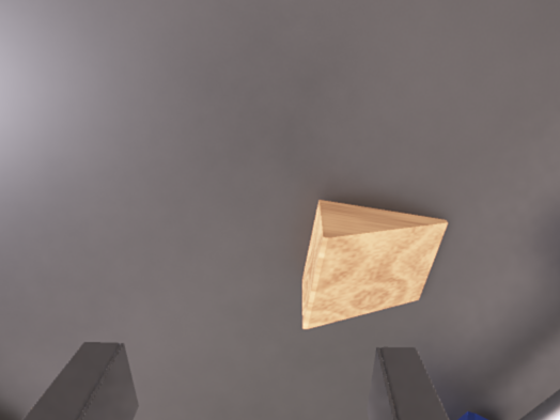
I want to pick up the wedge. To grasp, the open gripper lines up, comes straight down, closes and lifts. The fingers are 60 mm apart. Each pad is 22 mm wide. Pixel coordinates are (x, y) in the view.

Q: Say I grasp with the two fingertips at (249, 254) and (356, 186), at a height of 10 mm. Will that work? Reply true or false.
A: false
